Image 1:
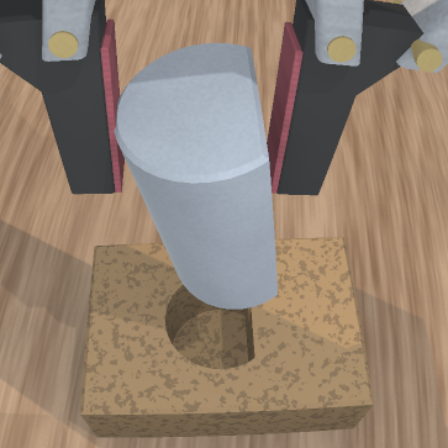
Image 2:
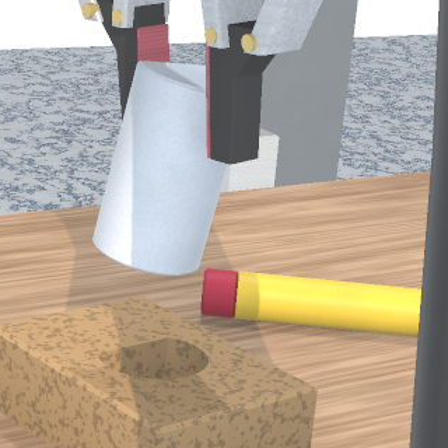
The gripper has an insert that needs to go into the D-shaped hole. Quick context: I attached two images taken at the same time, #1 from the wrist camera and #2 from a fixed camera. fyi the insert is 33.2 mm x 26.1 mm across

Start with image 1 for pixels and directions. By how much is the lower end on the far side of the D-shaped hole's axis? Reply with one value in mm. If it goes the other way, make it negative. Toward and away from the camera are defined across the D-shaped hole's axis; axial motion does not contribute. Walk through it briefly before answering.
Image 1: lower end at x=236, y=251, D-shaped hole at x=219, y=318
Image 2: lower end at x=145, y=253, D-shaped hole at x=153, y=356
Let g be the gap along the axis, d the offset away from image 1's camera, and s the offset to the right in image 1
s ≈ 4.2 mm
In image 1 it looks 17.5 mm out along the axis: 0.46 g + 0.89 d - 0.02 s = 17.5
In image 2 it looks 30.8 mm out along the axis: 0.92 g - 0.22 d + 0.32 s = 30.8
Solving: g = 32.7 mm, d = 2.9 mm
=> 2.9
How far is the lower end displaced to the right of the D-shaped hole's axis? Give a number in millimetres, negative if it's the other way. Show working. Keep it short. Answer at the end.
Lower end at x=236, y=251, D-shaped hole at x=219, y=318
Gap along the axis ≈ 32.6 mm
Pushed straight in, it lands at x=233, y=310
Its miss has a component of 13.5 px right
Scale that way ≈ 3.2 px/mm
Offset = 13.5 / 3.2 = 4.2 mm
=> 4.2
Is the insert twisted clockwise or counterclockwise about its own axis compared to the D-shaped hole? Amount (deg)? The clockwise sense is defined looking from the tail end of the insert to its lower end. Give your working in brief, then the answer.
Across its lower end, its midline runs from x=191, y=256 to x=282, y=246
Matched to the D-shaped hole, that would run from x=191, y=256 to x=282, y=246
So it's rolled about 0°
=> 0°
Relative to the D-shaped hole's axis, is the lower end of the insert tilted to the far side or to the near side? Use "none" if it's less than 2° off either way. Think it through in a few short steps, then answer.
Lower end at x=236, y=251
50 mm back along its center line: x=210, y=127
If it were straight, that would be at x=242, y=102
The difference has a component of 22.8 px to the near side
At about 3.46 px/mm, that's 22.8 / 3.46 = 6.6 mm
Its tail end leans asin(6.6 / 50) = 8° that way, so its lower end points to the far side
=> far side
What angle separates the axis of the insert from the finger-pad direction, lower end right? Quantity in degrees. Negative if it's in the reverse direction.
11
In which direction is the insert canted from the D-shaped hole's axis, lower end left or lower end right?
right
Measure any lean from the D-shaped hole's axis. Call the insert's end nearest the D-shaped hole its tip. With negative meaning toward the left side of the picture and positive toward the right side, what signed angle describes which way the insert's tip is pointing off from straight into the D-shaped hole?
+7°
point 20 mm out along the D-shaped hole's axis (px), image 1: x=220, y=284
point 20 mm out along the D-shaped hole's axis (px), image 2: x=158, y=295
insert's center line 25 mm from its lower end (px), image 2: x=166, y=176
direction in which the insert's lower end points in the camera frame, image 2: [-0.27, 0.89, 0.36]
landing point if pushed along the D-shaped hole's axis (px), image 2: x=138, y=353
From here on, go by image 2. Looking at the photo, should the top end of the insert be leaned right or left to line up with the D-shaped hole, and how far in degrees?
Left, 10°
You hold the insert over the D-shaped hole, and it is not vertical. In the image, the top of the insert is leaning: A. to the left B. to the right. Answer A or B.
B
